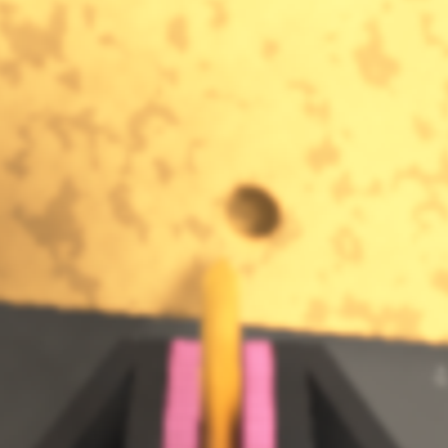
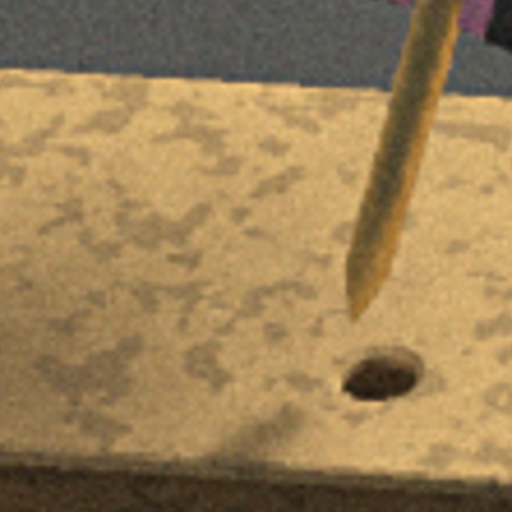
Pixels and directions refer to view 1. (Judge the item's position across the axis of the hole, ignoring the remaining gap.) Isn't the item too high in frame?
No

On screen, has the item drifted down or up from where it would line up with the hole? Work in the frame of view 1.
Down

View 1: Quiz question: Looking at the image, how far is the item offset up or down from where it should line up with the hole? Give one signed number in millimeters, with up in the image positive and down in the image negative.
-2.5 mm

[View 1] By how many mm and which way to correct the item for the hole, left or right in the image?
0.7 mm right

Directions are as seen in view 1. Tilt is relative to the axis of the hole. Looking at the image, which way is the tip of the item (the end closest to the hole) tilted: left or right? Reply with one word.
left

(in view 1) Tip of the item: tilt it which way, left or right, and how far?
19° to the right

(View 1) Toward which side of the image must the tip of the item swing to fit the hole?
Right
